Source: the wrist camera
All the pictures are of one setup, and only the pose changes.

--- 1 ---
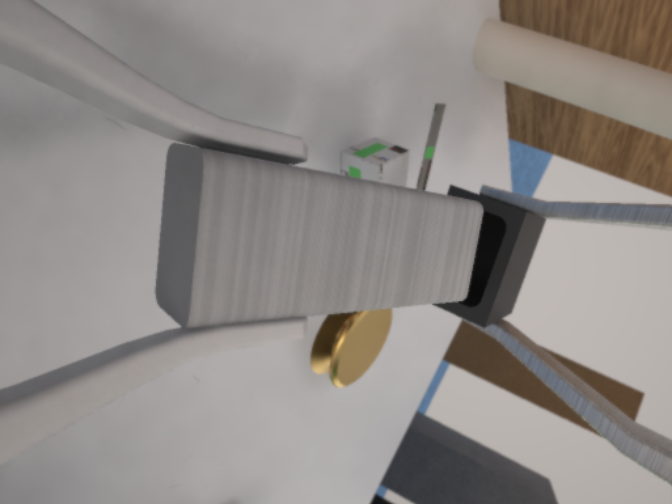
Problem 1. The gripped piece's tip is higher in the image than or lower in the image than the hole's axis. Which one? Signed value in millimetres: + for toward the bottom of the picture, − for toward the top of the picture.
-3

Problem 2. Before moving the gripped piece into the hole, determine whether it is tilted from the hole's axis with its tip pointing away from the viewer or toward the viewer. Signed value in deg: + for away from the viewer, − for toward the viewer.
-19

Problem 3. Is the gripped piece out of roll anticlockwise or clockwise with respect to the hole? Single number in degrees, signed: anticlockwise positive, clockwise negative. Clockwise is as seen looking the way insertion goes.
7

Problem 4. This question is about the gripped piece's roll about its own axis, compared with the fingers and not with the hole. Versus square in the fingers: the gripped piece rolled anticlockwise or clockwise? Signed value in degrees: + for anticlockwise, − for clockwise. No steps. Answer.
-14
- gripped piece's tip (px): (453, 247)
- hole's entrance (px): (467, 255)
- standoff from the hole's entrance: 15 mm

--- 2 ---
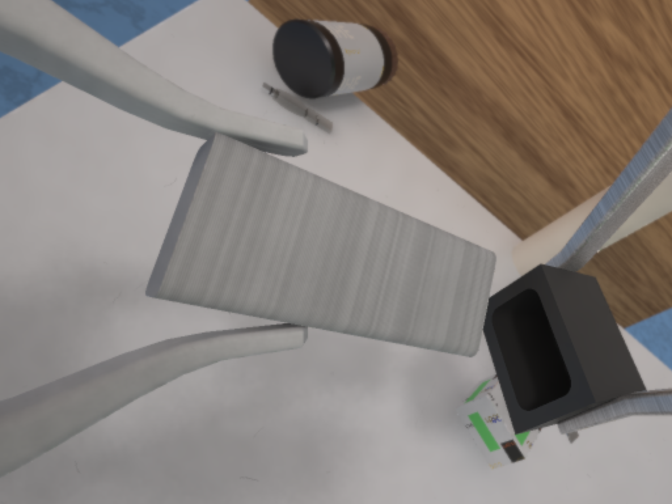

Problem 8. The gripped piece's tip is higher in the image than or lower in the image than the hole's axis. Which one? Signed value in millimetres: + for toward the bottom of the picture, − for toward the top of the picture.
-14

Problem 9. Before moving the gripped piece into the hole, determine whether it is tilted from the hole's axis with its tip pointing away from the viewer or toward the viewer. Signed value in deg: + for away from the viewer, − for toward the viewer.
-4

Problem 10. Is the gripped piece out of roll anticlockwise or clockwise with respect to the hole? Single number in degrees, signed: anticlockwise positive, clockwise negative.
-30

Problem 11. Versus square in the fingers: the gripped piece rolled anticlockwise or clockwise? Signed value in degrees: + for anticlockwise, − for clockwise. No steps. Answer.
1
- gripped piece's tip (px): (467, 302)
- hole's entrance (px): (528, 348)
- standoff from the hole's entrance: 14 mm

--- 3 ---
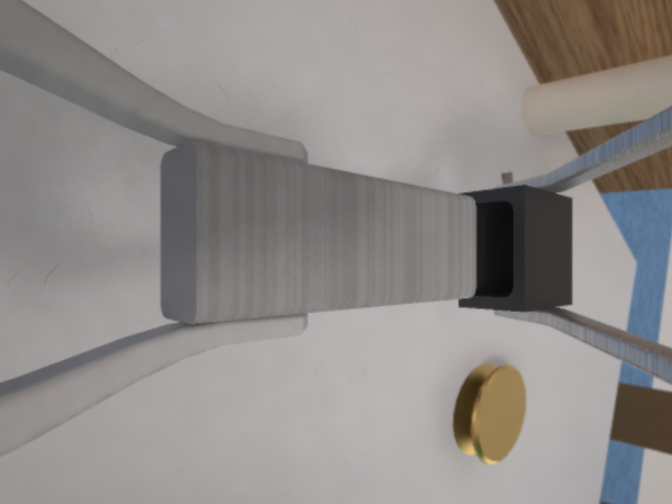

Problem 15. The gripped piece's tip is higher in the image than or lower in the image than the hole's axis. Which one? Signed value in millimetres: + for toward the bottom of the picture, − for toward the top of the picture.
0

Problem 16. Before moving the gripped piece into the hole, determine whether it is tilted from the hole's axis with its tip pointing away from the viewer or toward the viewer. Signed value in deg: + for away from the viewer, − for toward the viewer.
0

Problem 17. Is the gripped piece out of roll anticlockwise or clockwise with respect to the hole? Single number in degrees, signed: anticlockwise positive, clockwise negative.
0

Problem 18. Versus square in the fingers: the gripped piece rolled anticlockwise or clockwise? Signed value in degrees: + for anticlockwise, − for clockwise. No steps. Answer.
0
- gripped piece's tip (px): (453, 247)
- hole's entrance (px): (489, 249)
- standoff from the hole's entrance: 20 mm

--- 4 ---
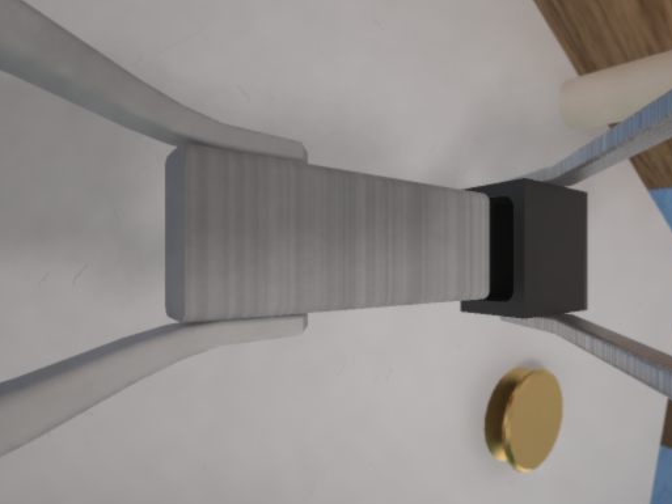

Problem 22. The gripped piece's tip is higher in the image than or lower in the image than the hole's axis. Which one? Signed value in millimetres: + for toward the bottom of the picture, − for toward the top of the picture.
-1

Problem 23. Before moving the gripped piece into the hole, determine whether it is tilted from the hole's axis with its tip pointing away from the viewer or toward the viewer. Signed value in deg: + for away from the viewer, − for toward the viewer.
0

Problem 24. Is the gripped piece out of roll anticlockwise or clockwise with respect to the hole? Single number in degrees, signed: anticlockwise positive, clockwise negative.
0

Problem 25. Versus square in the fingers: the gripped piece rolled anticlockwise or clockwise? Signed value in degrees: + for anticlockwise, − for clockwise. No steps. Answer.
0
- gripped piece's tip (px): (468, 246)
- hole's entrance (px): (490, 249)
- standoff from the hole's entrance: 10 mm
